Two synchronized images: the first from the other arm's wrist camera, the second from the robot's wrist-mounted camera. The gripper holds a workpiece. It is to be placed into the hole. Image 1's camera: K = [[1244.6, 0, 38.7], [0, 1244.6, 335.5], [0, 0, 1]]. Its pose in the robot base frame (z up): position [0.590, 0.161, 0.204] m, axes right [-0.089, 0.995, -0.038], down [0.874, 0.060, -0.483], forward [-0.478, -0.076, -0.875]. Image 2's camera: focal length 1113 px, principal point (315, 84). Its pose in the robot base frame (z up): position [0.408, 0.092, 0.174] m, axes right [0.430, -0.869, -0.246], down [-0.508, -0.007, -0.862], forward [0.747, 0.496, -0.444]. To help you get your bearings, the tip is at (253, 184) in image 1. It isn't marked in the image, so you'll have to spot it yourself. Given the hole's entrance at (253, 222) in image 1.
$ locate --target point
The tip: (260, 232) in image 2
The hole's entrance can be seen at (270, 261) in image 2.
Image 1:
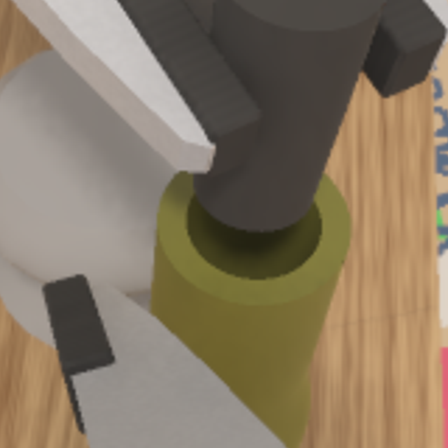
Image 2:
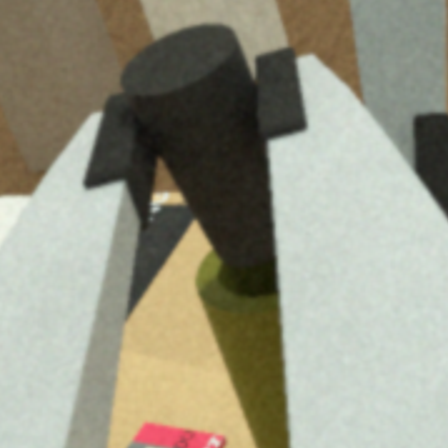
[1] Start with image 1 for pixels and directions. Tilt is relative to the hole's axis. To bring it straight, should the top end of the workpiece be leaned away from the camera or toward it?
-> Lean it 6 degrees toward the camera.
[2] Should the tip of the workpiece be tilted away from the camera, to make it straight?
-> Yes
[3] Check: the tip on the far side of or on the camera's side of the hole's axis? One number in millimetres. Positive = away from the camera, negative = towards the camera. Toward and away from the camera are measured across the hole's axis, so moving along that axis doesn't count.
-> 1
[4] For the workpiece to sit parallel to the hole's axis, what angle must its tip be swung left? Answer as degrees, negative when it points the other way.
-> -2
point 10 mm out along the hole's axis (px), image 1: (264, 169)
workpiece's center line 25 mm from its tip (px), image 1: (295, 6)
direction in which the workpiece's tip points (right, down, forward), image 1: [-0.02, 0.56, 0.83]
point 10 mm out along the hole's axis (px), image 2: (251, 202)
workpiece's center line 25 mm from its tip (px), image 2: (190, 84)
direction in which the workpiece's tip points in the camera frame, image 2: [0.33, 0.81, 0.49]
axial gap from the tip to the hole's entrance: 6 mm
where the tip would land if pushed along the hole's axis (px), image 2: (271, 266)
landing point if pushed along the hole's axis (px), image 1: (247, 214)
